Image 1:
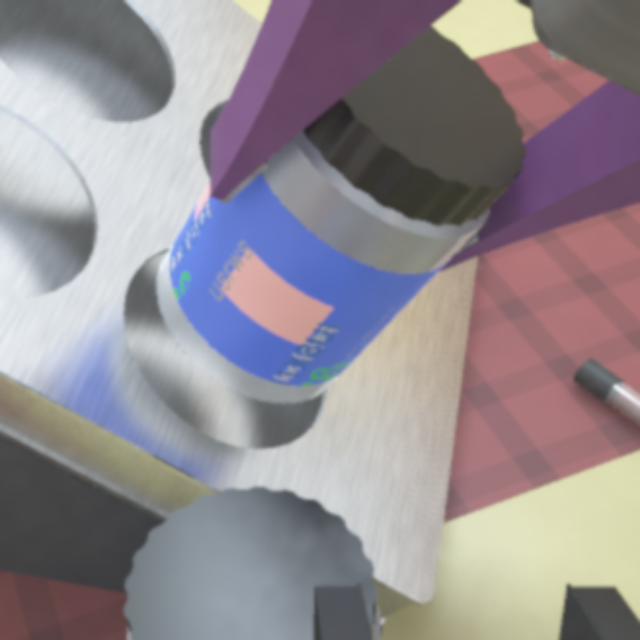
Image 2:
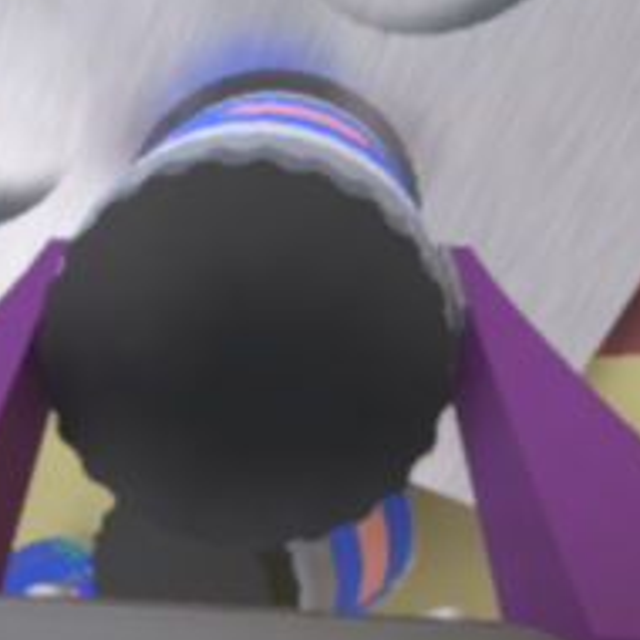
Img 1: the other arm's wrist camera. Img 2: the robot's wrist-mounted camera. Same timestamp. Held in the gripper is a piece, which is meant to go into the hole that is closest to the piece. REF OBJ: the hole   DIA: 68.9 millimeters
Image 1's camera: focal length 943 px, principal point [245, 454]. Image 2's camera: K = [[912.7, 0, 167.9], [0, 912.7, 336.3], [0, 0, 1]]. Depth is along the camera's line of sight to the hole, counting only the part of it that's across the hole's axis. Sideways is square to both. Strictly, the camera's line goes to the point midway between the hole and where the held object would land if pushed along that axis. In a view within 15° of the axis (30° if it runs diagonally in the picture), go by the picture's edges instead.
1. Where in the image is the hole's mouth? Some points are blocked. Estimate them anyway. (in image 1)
[231, 343]
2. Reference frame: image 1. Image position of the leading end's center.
[250, 319]
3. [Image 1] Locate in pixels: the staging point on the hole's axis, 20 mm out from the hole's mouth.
[266, 306]
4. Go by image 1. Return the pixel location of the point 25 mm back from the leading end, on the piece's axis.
[292, 263]
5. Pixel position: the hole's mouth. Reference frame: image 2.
[269, 222]
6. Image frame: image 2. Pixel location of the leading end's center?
[270, 230]
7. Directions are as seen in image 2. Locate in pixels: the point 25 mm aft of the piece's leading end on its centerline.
[263, 258]
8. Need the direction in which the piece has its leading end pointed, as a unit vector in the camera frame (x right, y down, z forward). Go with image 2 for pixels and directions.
[0.15, -0.33, 0.93]
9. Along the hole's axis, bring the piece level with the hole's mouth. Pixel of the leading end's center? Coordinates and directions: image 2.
[270, 216]
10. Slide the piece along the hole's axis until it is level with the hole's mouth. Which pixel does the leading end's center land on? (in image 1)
[231, 339]
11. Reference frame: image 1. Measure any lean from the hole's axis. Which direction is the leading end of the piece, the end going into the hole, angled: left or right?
right
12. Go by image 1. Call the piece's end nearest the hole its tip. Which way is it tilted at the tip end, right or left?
right
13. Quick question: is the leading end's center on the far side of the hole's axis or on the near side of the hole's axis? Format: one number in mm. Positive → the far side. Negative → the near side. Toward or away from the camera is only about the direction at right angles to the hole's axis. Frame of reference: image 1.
1.1
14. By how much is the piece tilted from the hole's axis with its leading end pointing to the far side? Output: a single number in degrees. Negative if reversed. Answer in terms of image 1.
-1
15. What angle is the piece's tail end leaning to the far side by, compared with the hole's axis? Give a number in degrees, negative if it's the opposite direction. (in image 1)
1
